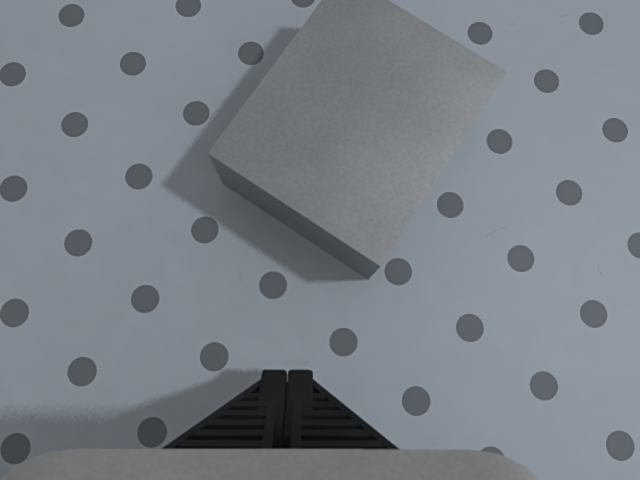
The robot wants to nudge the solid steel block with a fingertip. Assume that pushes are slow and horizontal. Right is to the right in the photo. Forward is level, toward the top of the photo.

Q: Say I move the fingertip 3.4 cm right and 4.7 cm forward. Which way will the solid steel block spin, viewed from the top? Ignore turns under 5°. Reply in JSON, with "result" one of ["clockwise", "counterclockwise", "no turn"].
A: {"result": "counterclockwise"}
